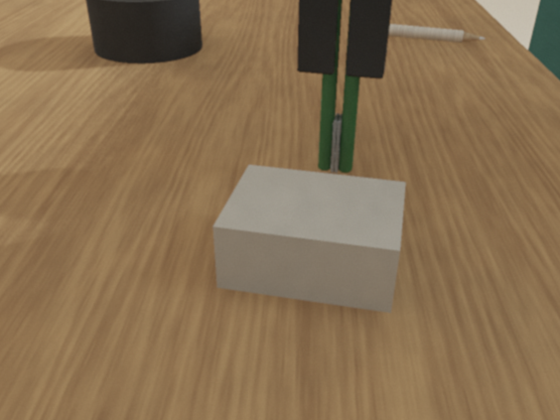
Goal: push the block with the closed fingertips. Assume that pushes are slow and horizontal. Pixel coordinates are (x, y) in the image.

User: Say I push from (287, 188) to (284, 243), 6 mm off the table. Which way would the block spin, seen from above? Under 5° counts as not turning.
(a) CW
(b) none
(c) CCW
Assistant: c
